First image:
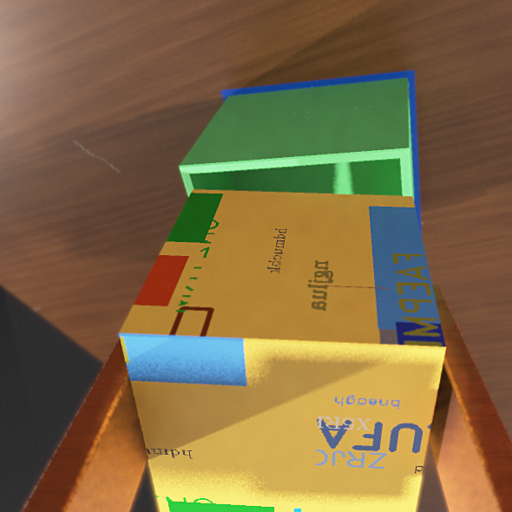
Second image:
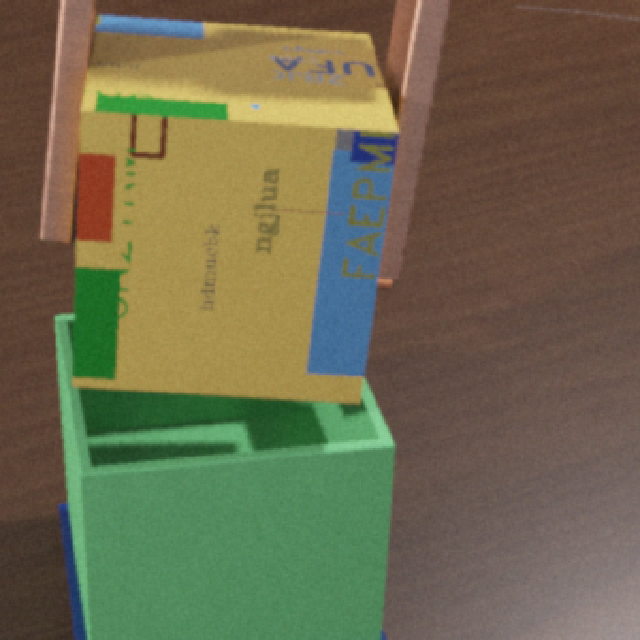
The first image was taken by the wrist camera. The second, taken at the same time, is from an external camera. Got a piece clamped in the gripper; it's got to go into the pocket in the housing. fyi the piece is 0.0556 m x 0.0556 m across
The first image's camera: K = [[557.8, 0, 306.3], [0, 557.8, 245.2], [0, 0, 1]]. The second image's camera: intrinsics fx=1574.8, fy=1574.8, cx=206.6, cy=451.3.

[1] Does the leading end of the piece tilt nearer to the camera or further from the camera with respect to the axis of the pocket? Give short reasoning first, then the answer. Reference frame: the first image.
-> If it were straight, the piece would be seen about 40° from end-on
It's seen about 36° from end-on
Its back end leans 40 - 36 = 4° nearer to the camera, so its leading end points further from the camera
Answer: Further
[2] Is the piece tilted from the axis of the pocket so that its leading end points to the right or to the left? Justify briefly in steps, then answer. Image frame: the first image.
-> Leading end at [301, 281]
50 mm back along its center line: [285, 425]
If it were straight, that would be at [266, 432]
The difference has a component of 17.1 px to the right
At about 4.87 px/mm, that's 17.1 / 4.87 = 3.5 mm
Its back end leans asin(3.5 / 50) = 4° that way, so its leading end points to the left
Answer: Left
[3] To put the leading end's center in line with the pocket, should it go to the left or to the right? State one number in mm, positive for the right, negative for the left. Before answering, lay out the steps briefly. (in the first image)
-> Leading end at [301, 281], pocket at [306, 253]
Gap along the axis ≈ 11.9 mm
Pushed straight in, it lands at [307, 256]
Its miss has a component of 1.2 px to the right
Scale that way ≈ 3.38 px/mm
Offset = 1.2 / 3.38 = 0.4 mm
Answer: -0.4
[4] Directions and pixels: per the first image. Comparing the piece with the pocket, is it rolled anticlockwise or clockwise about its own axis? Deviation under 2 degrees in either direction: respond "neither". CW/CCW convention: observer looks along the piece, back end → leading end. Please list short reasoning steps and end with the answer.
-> Across its leading end, its midline runs from [203, 277] to [401, 285]
Matched to the pocket, that would run from [205, 289] to [401, 272]
So it's rolled about 9° clockwise
Answer: Clockwise
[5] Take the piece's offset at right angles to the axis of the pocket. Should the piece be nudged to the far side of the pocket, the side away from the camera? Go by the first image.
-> No
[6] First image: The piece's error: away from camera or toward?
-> Away from the camera.
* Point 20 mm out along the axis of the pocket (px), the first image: [296, 297]
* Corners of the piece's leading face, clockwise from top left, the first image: [192, 188], [412, 195], [392, 359], [211, 350]
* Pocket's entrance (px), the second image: [214, 375]
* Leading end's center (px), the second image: [214, 329]
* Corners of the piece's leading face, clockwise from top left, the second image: [88, 263], [337, 279], [360, 404], [71, 387]
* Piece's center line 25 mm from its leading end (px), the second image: [224, 217]
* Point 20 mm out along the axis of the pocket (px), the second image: [213, 293]
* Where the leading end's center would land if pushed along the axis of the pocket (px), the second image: [215, 377]
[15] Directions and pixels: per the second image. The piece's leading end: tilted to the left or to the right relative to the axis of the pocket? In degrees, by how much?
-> 5 degrees left
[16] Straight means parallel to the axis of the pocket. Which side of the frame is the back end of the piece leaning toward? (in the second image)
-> Right
